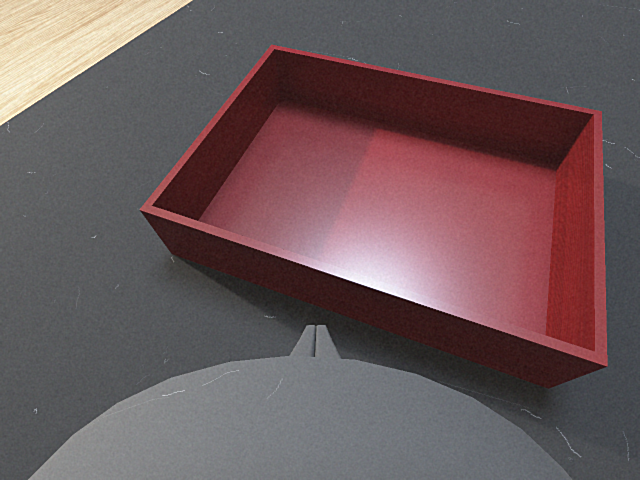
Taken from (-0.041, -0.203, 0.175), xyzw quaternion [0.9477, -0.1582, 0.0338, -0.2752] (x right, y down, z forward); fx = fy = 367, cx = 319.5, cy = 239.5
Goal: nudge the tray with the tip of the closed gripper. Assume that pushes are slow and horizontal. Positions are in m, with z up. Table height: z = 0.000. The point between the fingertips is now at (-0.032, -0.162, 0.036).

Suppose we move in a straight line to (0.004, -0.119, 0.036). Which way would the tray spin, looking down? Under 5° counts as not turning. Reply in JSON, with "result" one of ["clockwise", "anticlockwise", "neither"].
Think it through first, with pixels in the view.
The push goes from (316, 343) to (360, 227).
In the view, it goes mostly up.
The center of mass is at (381, 192). Projected to the push's height, it's at (387, 164).
The push's line passes through the center of mass.
Pushing up, through the center of mass, slides it with almost no turn.
Answer: {"result": "neither"}

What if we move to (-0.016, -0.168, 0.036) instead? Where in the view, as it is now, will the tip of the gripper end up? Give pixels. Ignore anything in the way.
(361, 343)

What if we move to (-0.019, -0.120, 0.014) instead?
(315, 266)
